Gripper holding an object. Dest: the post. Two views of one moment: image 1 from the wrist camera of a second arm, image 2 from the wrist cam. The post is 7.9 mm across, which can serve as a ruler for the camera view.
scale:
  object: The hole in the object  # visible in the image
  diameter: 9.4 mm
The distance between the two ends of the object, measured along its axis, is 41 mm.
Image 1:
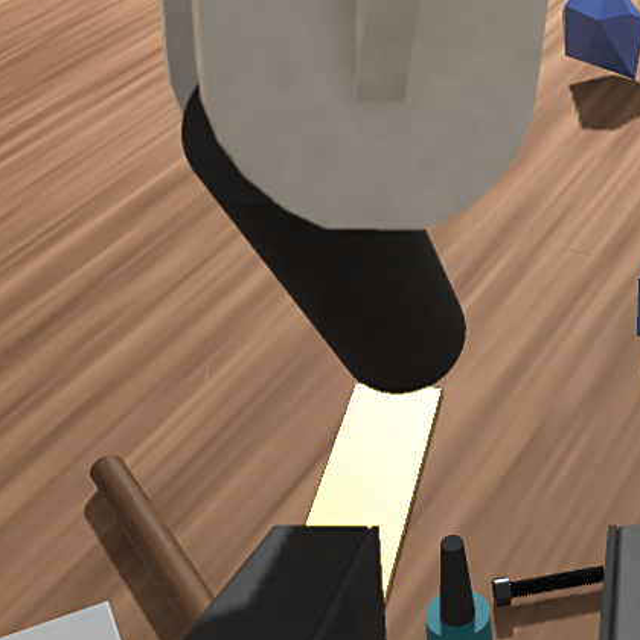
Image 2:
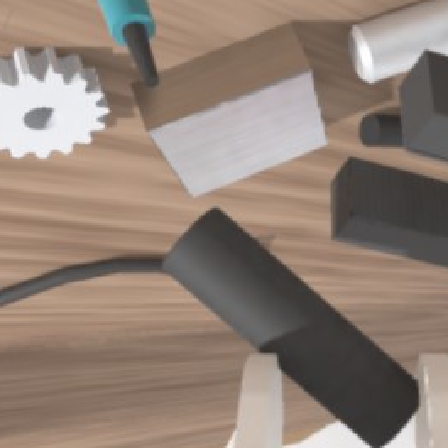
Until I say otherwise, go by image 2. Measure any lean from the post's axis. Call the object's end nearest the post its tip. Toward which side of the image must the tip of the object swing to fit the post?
Right
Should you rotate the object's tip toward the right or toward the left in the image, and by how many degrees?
Toward the right, 29.7°
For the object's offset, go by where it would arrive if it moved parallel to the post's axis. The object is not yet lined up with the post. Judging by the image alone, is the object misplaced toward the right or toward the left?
Toward the left
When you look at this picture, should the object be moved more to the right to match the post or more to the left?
right
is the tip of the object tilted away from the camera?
no
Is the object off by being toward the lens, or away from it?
Away from the lens, 2.6 mm.
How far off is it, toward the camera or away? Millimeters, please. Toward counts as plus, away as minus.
-2.6 mm
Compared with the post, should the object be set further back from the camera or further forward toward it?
Further forward
